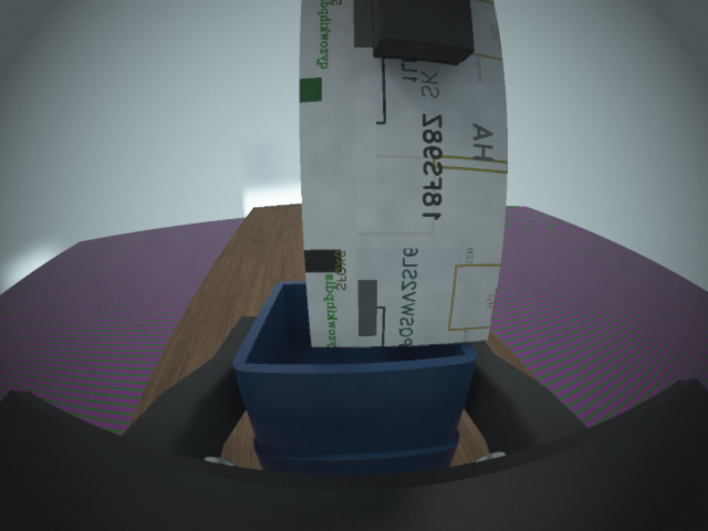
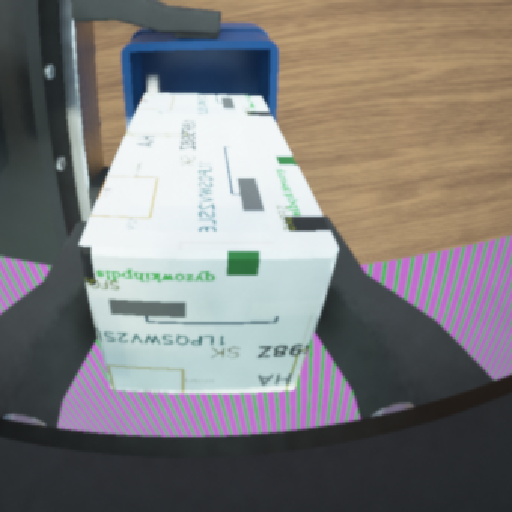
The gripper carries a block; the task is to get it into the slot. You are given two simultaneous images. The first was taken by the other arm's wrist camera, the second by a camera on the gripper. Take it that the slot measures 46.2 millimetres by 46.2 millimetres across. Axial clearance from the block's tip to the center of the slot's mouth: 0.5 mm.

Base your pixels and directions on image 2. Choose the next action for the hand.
Turn the block 3 degrees anticlockwise, as seen from its back end. Move the block 11.1 mm toward the viewer. Then guide it straight in.
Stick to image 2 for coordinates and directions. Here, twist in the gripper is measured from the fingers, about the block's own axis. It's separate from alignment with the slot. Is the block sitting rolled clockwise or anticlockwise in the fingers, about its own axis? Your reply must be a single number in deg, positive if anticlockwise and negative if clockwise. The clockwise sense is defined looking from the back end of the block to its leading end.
-3
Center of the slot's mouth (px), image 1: [352, 312]
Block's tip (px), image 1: [393, 309]
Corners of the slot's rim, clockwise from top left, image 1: [283, 284], [415, 280], [465, 354], [244, 363]
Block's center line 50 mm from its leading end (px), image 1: [394, 115]
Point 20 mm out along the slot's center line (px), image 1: [350, 239]
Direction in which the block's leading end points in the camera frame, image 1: [0.02, 0.96, 0.30]
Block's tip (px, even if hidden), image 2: [201, 147]
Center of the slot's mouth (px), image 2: [201, 116]
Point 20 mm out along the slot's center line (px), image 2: [201, 138]
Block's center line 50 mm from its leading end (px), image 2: [203, 230]
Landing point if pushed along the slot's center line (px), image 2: [201, 146]
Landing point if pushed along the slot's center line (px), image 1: [393, 311]
